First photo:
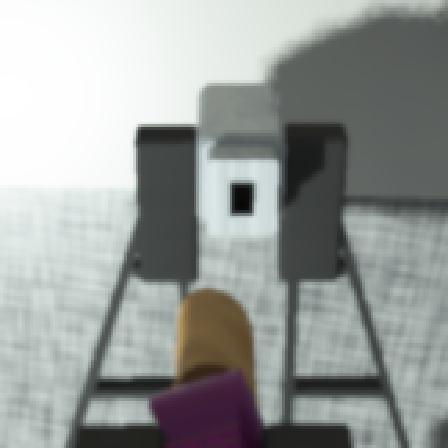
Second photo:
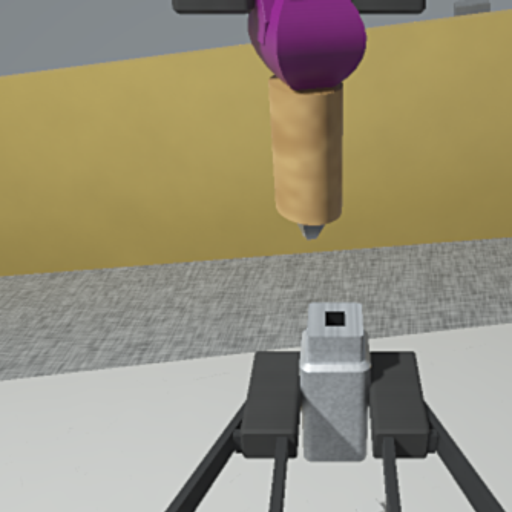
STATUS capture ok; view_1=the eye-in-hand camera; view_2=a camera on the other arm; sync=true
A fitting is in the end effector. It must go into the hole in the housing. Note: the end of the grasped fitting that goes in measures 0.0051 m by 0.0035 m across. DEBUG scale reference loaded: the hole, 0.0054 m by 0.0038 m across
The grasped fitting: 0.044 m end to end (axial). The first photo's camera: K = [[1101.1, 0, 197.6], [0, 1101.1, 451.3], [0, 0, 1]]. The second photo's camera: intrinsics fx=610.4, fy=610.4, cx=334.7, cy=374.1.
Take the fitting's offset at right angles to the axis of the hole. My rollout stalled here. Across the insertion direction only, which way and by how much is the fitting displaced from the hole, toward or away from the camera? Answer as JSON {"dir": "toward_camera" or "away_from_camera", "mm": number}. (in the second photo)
{"dir": "toward_camera", "mm": 7.5}
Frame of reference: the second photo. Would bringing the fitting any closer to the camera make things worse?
Yes
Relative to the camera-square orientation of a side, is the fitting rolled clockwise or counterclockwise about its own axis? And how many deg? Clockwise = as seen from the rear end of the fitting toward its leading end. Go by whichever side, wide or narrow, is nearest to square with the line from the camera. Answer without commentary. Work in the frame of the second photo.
18° counterclockwise
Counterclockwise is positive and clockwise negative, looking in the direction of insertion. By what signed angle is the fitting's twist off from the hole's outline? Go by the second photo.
+20°
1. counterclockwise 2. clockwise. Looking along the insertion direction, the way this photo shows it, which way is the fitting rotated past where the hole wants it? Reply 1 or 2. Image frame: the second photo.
1
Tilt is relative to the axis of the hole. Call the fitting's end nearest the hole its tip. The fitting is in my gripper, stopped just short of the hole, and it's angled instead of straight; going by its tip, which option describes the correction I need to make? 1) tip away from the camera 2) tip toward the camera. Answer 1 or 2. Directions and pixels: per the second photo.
2
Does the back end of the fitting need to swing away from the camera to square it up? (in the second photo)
Yes
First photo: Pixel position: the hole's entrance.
x=242, y=198
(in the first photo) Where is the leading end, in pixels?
x=215, y=311
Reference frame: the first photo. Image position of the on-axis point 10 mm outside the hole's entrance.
x=243, y=228
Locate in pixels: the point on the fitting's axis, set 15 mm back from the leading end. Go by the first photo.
x=216, y=373
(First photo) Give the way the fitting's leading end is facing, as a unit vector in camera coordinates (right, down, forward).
[0.00, -0.62, 0.78]
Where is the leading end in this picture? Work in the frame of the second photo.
x=309, y=236
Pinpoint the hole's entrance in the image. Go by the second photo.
x=335, y=318
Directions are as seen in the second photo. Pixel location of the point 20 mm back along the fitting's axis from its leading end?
x=305, y=99
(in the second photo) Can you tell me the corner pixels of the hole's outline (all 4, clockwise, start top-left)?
x=325, y=311, x=345, y=311, x=345, y=326, x=324, y=326
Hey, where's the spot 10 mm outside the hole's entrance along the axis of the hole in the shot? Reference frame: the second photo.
x=335, y=269
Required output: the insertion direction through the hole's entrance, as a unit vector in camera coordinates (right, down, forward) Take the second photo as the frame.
[0.00, 0.80, 0.60]
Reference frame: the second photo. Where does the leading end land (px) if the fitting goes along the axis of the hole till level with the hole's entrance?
x=312, y=341
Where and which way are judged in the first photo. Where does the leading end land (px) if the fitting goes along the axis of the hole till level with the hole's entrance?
x=214, y=246
